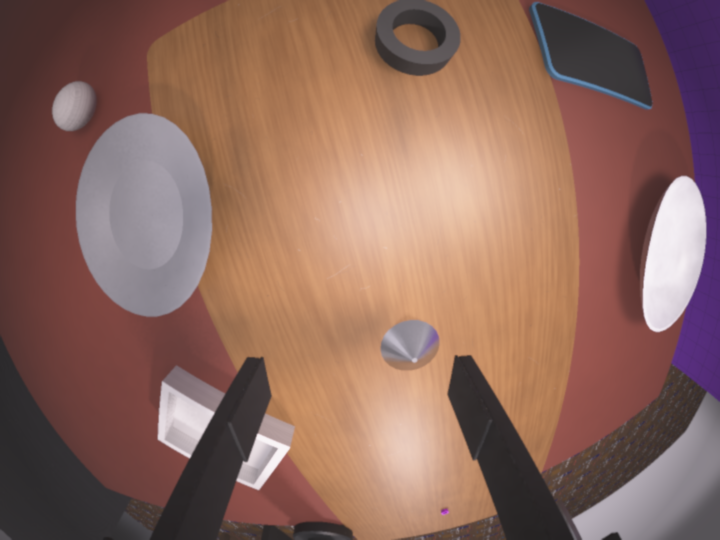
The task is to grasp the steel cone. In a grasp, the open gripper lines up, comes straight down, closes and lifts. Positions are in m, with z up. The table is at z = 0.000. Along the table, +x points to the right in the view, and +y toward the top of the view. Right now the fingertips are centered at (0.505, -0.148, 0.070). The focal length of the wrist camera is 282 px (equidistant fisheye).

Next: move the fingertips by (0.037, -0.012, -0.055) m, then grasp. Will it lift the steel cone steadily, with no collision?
No.
